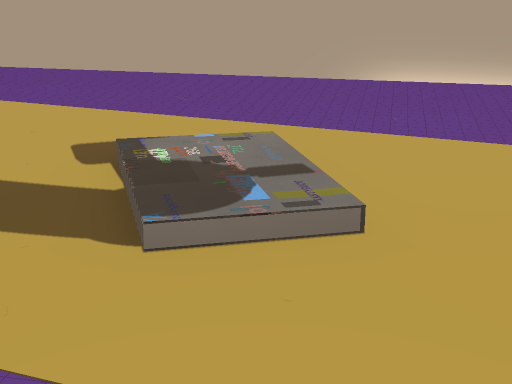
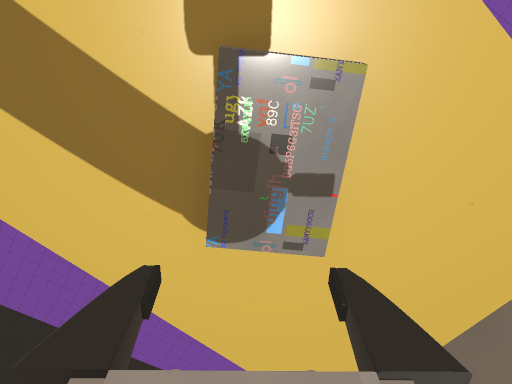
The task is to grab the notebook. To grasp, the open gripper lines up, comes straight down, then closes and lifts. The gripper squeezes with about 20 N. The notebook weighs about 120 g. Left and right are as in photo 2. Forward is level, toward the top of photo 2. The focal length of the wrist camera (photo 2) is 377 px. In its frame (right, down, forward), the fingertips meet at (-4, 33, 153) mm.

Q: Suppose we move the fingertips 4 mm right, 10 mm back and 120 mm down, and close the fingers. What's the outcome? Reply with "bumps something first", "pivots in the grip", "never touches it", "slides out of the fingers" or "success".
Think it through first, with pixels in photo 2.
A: Open fingertips: (204, 179) and (300, 181)
Their height above the table: 4 mm
Way in: a finger hits the notebook at (305, 180).
Answer: bumps something first

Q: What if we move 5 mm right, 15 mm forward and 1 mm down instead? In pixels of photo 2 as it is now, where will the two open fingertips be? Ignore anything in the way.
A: (170, 239) and (344, 242)

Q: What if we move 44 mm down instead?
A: (179, 220) and (312, 222)

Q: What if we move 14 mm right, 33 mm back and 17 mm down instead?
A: (204, 306) and (345, 308)

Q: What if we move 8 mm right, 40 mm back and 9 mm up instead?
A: (185, 363) and (344, 364)

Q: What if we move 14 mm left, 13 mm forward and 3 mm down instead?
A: (123, 241) and (295, 243)

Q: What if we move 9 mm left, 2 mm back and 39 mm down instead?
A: (159, 227) and (295, 229)

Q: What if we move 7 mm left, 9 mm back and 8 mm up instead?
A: (142, 302) and (314, 304)
